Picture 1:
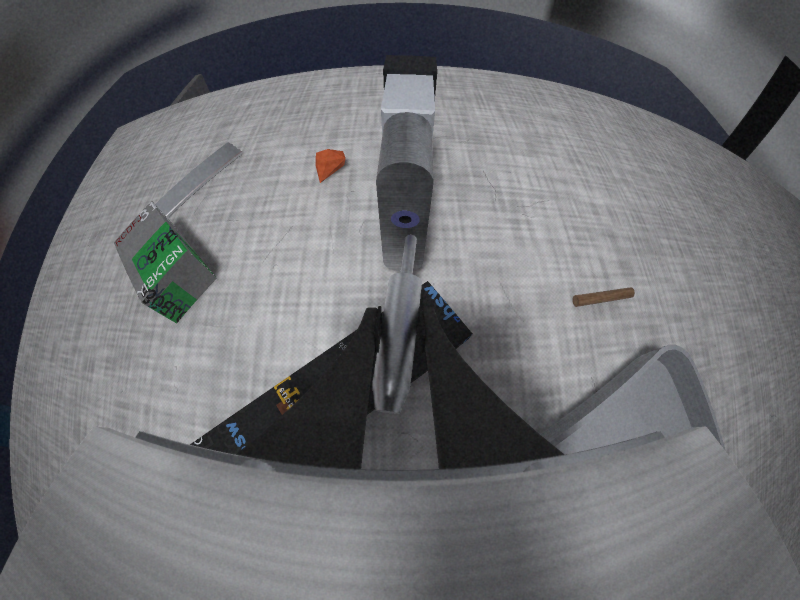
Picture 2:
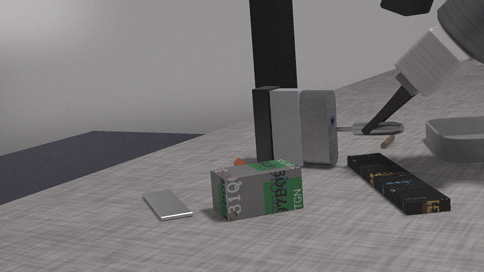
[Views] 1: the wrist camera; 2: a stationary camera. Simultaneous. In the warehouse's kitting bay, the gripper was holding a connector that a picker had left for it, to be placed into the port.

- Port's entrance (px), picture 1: [405, 219]
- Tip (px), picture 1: [411, 237]
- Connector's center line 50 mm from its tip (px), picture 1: [391, 380]
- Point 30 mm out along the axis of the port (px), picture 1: [401, 302]
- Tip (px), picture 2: [336, 129]
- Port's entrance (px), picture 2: [332, 121]
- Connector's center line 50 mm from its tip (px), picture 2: [391, 128]
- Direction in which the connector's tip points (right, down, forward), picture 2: [-0.78, 0.01, 0.62]
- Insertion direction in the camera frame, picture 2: [-0.83, -0.04, 0.55]
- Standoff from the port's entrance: 2.1 mm
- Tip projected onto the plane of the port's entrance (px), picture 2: [334, 129]
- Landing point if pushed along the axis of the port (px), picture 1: [411, 232]

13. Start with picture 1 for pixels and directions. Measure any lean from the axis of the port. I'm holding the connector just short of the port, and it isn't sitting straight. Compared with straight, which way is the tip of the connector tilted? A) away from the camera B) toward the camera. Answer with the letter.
A

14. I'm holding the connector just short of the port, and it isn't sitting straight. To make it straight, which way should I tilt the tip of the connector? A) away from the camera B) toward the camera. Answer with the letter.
B

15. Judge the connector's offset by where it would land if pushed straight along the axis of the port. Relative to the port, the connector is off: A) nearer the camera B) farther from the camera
B

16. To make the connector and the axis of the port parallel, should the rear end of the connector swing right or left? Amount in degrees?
Right, 4 degrees

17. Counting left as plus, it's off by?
-2.3 mm

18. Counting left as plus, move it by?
2.3 mm

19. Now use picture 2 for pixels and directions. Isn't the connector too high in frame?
No
